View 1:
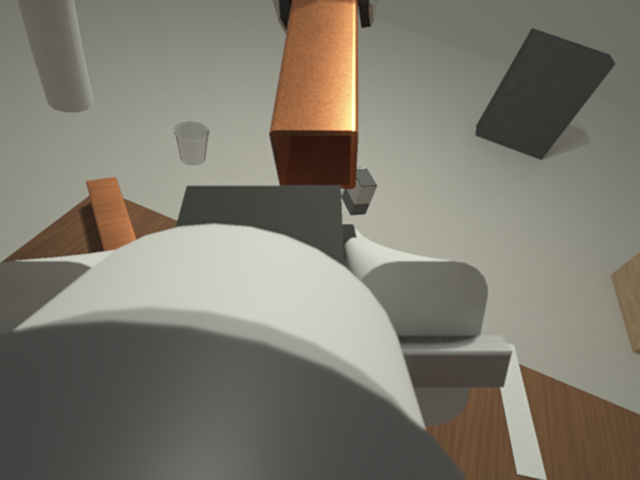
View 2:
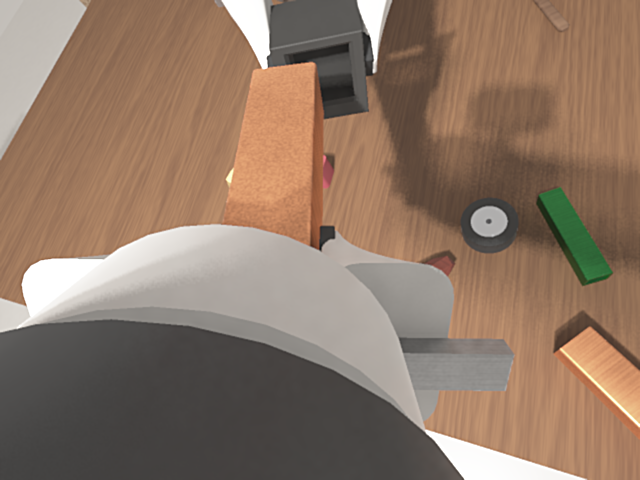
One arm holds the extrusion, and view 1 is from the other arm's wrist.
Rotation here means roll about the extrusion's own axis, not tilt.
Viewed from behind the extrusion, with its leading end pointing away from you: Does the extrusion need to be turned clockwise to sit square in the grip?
Yes
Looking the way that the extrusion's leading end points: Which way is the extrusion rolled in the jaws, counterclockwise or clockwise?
Counterclockwise
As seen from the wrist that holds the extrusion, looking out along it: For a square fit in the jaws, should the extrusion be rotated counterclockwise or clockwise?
Clockwise
